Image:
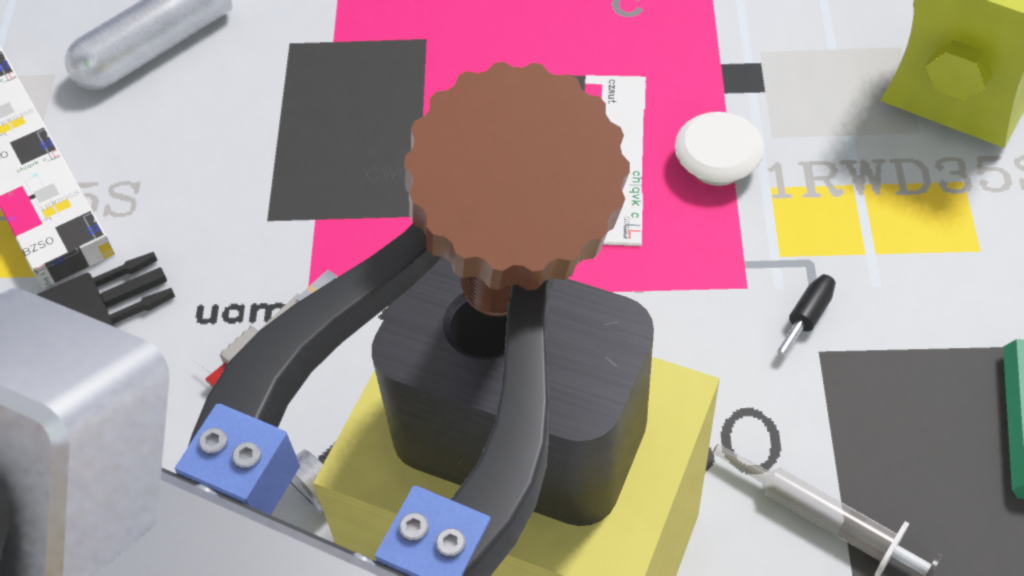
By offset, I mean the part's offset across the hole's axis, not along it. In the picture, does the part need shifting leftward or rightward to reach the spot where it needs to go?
It needs shifting leftward.
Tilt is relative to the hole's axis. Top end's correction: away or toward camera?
away
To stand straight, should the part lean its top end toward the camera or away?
away
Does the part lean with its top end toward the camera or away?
toward
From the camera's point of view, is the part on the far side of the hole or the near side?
The far side
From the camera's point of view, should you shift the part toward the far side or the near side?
The near side
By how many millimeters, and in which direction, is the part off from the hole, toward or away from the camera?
5 mm away from the camera
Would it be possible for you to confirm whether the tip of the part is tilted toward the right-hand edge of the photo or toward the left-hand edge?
It is tilted toward the left-hand edge.
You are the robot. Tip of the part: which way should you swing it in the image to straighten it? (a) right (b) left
a
